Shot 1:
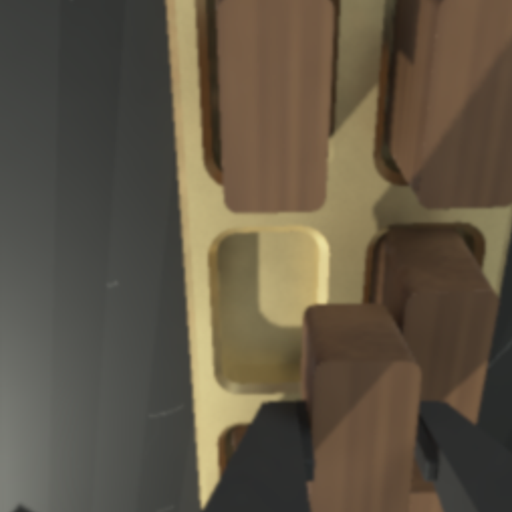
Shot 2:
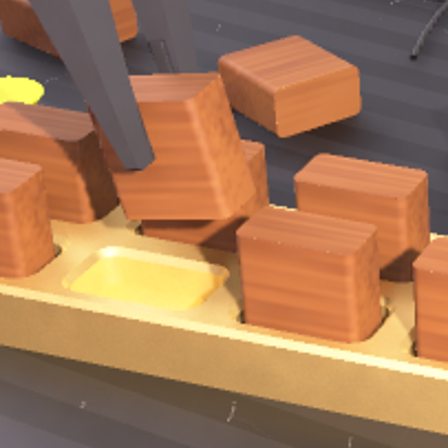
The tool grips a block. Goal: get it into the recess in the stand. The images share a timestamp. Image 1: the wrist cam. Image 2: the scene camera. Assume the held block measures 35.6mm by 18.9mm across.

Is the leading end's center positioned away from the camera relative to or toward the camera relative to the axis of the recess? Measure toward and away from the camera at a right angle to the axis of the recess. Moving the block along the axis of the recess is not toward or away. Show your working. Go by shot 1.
Shot 1: leading end at (343, 381), recess at (268, 316)
Shot 2: leading end at (191, 204), recess at (146, 277)
Let g be the gap along the axis, d the offset away from shot 1's camera, and s the offset to the right in shot 1
s ≈ 14.4 mm
In shot 1 it looks 16.1 mm out along the axis: 0.47 g + 0.88 d - 0.07 s = 16.1
In shot 2 it looks 19.6 mm out along the axis: 0.88 g - 0.19 d + 0.44 s = 19.6
Solving: g = 17.3 mm, d = 10.2 mm
=> away

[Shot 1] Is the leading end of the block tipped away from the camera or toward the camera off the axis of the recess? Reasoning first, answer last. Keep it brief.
Leading end at (343, 381)
30 mm back along its center line: (358, 438)
If it were straight, that would be at (362, 464)
The difference has a component of 24.6 px toward the camera
At about 4.07 px/mm, that's 24.6 / 4.07 = 6.0 mm
Its rear end leans asin(6.0 / 30) = 12° that way, so its leading end points away from the camera
=> away
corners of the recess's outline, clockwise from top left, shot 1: (215, 236), (321, 233), (315, 386), (222, 389)
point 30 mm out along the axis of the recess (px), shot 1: (275, 385)
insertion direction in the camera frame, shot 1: [-0.04, -0.59, 0.81]
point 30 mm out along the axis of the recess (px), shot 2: (134, 184)
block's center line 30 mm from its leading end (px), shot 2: (159, 109)
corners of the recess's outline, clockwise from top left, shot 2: (62, 284), (105, 247), (228, 270), (189, 309)
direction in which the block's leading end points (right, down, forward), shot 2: [0.16, 0.84, 0.51]
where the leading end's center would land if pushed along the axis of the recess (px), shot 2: (197, 257)
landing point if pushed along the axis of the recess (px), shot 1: (334, 342)

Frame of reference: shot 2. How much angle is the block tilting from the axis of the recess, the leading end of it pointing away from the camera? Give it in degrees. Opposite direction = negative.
-4

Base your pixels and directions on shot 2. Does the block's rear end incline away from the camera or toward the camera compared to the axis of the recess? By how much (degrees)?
away, 4 degrees
